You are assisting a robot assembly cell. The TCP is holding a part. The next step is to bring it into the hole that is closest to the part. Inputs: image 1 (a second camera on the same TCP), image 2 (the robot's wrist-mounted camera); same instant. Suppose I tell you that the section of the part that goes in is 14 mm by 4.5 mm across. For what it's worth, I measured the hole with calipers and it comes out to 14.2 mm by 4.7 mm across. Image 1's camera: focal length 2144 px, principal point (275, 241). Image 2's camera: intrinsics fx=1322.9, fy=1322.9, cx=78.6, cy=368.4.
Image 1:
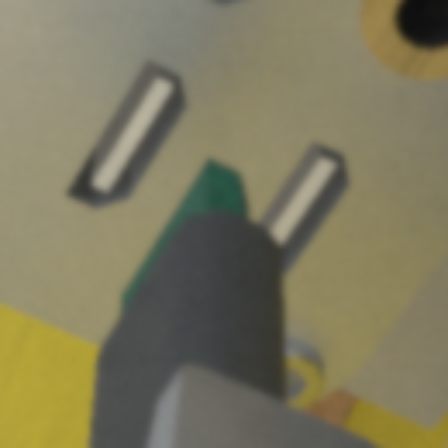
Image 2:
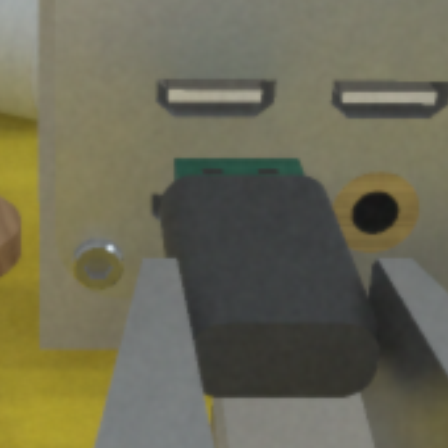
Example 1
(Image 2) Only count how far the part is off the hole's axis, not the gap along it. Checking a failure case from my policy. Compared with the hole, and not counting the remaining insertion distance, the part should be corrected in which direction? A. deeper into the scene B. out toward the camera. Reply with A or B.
B
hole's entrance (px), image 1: (131, 141)
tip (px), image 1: (190, 237)
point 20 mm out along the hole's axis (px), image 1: (120, 286)
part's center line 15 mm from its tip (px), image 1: (186, 359)
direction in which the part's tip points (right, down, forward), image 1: [-0.01, -0.56, 0.83]
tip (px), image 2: (235, 175)
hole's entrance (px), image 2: (215, 98)
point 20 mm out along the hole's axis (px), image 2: (231, 162)
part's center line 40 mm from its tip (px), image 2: (280, 354)
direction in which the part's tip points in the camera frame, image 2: [0.00, -0.52, 0.85]
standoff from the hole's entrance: 0.0122 m
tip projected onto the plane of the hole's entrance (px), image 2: (225, 135)
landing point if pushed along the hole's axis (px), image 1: (193, 152)
